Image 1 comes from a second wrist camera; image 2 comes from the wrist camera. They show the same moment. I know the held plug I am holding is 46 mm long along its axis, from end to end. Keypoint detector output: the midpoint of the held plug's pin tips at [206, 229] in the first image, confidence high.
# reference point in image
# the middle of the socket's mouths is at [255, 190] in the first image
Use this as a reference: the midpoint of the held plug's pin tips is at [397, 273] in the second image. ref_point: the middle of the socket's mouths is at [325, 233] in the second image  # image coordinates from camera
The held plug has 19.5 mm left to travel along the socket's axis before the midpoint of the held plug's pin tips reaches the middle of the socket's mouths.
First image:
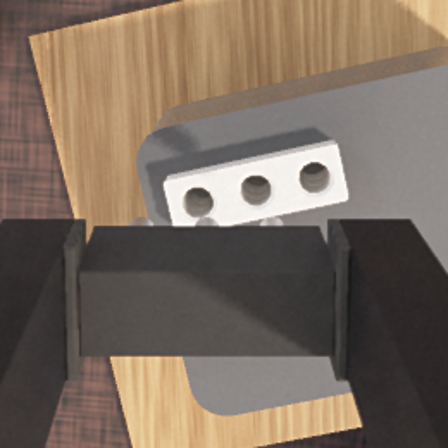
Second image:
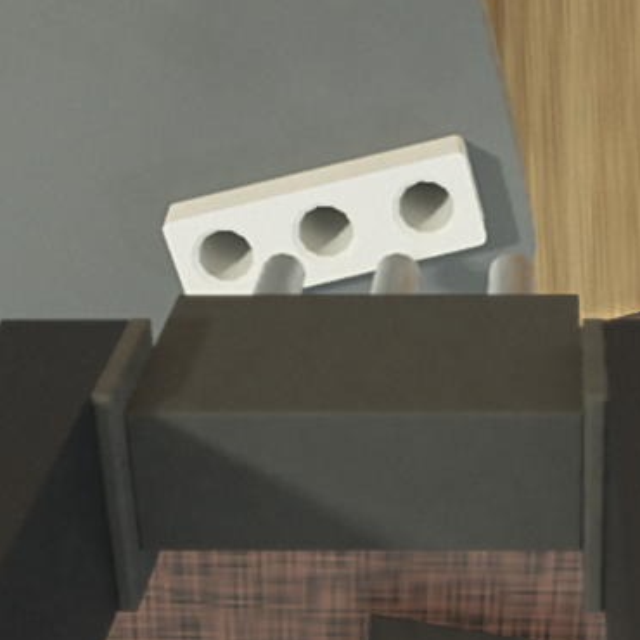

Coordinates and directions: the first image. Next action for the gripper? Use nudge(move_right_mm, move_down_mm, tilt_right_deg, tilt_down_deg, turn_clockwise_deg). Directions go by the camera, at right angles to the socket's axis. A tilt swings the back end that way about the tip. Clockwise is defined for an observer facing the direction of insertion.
nudge(8.6, -3.3, -4, -2, -13)
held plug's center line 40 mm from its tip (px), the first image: [206, 300]
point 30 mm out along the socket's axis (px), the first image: [251, 225]
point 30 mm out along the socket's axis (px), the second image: [313, 347]
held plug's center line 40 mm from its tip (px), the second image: [364, 450]
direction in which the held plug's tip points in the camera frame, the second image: [0.00, -0.45, 0.89]
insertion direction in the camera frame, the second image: [-0.06, -0.48, 0.88]
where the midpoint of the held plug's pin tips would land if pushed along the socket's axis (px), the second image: [398, 205]
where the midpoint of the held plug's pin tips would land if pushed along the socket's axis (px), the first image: [213, 206]
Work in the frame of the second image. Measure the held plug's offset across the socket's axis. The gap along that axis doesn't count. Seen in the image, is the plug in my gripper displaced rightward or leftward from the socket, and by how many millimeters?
Rightward, 8.2 mm
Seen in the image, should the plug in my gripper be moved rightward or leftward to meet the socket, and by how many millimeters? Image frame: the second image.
Leftward, 8.2 mm
